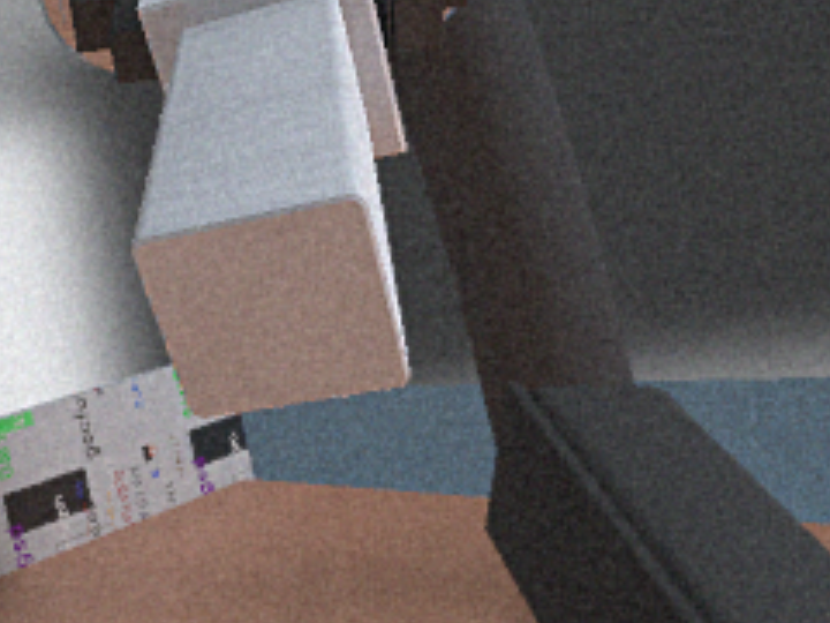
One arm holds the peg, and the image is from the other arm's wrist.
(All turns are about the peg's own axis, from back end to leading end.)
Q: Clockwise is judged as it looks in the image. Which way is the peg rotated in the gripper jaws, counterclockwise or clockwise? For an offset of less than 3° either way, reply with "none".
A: counterclockwise

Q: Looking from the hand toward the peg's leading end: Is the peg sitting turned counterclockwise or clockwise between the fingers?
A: clockwise

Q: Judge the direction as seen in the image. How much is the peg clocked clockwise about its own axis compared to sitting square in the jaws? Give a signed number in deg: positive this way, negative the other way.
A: -10.4

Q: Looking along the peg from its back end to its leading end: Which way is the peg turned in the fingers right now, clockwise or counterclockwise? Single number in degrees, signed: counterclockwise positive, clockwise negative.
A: -10.4

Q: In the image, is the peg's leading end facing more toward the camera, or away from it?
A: toward
